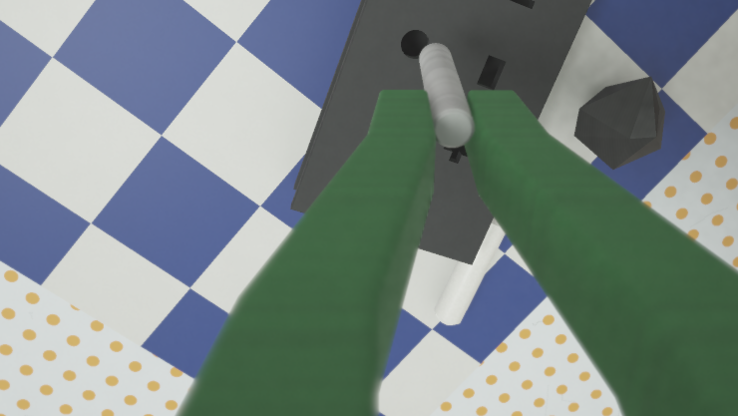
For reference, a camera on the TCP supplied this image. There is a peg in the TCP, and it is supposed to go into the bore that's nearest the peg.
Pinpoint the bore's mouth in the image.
[415, 44]
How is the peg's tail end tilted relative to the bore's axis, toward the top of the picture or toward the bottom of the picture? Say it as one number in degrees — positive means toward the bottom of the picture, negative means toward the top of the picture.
8
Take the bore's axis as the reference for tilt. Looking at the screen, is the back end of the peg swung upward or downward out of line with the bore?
downward
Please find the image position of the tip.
[435, 57]
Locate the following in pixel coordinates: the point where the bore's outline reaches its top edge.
[415, 29]
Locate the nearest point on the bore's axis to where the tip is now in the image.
[428, 60]
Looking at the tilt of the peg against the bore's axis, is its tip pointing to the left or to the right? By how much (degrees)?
4 deg right
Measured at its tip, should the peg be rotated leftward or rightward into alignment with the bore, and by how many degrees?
Leftward, 4°
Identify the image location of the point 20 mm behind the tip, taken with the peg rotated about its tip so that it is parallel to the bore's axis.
[450, 75]
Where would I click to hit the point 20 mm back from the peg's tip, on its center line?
[442, 87]
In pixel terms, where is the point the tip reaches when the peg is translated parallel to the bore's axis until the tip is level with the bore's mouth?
[420, 41]
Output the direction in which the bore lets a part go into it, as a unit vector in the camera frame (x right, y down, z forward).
[-0.10, -0.29, 0.95]
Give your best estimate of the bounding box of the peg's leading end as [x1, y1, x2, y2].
[421, 44, 448, 70]
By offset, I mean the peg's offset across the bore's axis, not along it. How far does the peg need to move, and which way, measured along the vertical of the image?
1 mm toward the bottom
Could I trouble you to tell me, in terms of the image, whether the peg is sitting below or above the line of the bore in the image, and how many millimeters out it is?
Above, 1 mm
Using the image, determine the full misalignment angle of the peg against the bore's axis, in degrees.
9
